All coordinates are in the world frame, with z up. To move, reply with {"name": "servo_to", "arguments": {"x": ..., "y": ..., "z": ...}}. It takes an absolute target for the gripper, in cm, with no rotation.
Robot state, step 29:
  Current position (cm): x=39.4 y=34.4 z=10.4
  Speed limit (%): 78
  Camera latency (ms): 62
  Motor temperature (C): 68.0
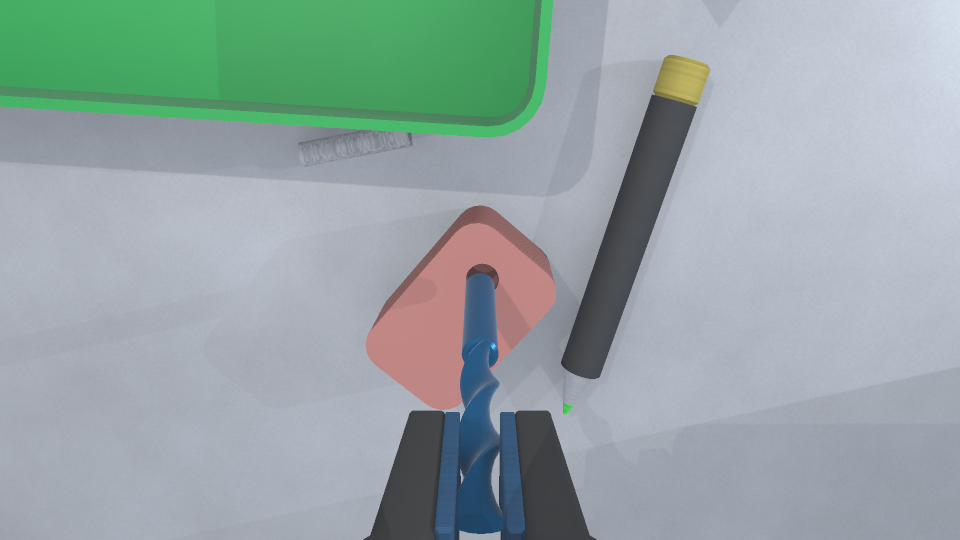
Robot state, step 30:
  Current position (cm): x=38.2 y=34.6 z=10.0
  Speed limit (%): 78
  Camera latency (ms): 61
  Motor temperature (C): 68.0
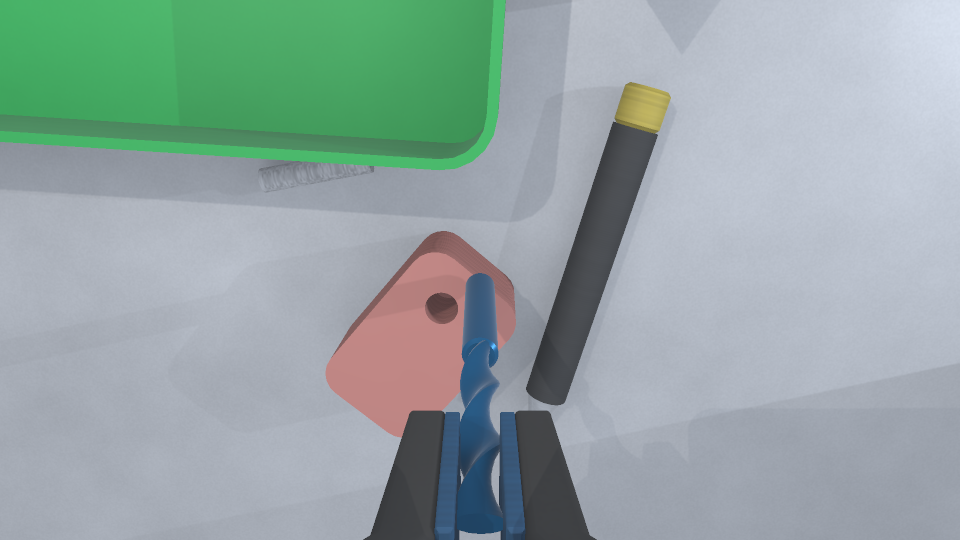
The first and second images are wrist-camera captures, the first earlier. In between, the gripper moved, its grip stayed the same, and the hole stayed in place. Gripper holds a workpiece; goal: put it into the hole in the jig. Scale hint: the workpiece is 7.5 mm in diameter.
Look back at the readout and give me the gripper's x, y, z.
x=38.2 y=34.6 z=10.0

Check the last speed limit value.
78%

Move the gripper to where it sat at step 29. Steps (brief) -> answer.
Now at x=38.2 y=34.6 z=10.0
Move by x=1.2 y=-0.2 z=0.4
x: 38.2 + 1.2 = 39.4
y: 34.6 - 0.2 = 34.4
z: 10.0 + 0.4 = 10.4
Answer: {"name": "servo_to", "arguments": {"x": 39.4, "y": 34.4, "z": 10.4}}

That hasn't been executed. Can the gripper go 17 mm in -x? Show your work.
Now at x=38.2 y=34.6 z=10.0
Move by x=-1.7 y=0.0 z=0.0
x: 38.2 - 1.7 = 36.5
y: 34.6 + 0.0 = 34.6
z: 10.0 + 0.0 = 10.0
Answer: {"name": "servo_to", "arguments": {"x": 36.5, "y": 34.6, "z": 10.0}}
